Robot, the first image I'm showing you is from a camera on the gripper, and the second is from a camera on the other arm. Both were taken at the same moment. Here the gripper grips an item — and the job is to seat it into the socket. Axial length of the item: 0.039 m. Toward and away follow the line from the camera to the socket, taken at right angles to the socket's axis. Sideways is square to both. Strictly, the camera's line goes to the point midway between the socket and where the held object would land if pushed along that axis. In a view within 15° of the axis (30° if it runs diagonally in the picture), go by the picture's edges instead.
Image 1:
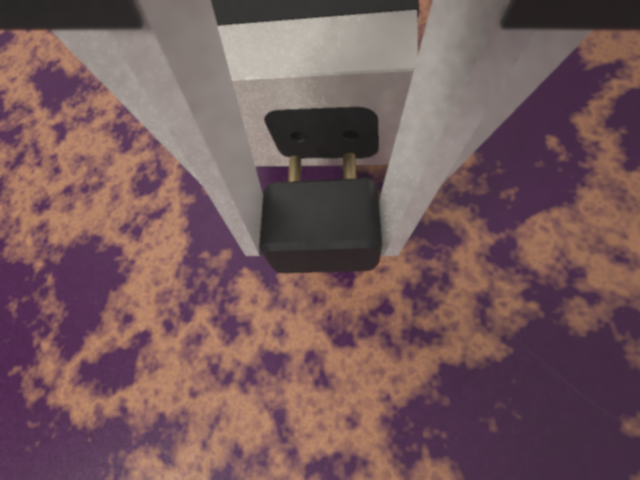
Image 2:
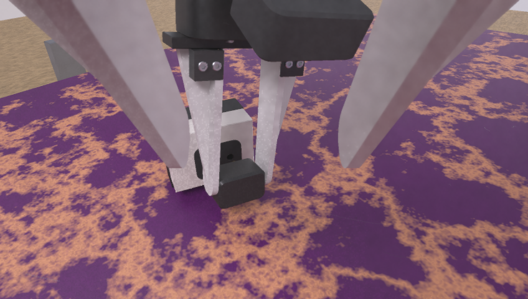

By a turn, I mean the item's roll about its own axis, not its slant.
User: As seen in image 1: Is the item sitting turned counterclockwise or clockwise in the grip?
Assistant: Counterclockwise
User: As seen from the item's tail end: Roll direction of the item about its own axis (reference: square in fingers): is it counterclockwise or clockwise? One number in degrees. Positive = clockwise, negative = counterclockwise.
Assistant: -5
